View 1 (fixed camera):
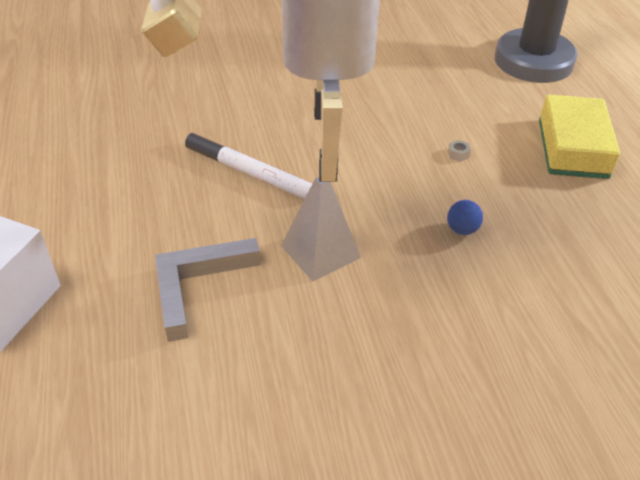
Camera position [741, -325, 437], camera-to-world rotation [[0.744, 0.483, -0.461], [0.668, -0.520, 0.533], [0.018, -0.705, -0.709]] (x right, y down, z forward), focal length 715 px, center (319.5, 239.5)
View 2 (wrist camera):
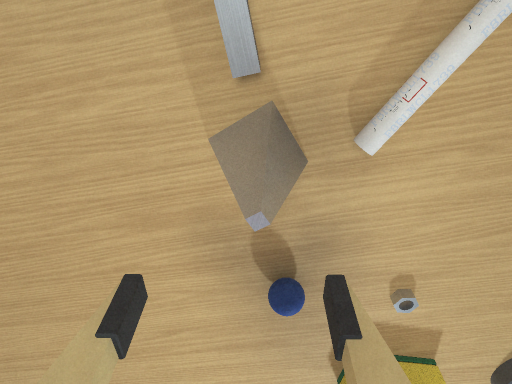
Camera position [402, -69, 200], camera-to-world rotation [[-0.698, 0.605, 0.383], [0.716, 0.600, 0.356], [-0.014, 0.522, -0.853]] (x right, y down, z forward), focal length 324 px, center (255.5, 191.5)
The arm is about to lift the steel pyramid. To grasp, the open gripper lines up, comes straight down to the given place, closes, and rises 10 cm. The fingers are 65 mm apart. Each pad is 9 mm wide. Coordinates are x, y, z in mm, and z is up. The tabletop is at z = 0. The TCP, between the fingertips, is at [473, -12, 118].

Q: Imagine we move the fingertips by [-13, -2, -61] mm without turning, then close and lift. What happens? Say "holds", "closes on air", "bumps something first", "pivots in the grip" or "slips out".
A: slips out

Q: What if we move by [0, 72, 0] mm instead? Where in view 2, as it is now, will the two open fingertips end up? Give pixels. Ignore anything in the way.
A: [281, 366] and [428, 367]

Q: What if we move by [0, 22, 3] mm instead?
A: [191, 320] and [362, 321]
